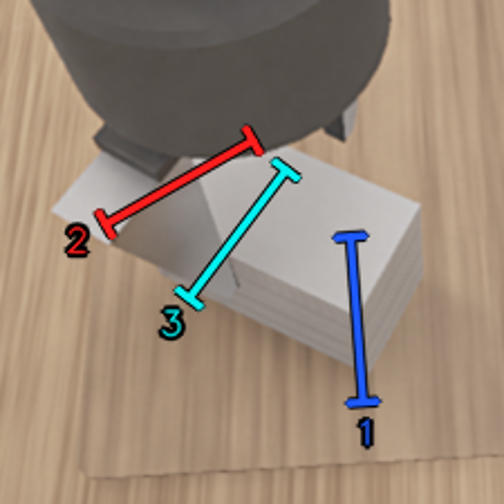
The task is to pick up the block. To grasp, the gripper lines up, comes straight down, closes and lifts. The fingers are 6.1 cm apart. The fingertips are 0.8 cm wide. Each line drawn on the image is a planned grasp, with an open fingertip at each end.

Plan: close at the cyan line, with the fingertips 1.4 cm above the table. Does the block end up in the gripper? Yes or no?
Yes
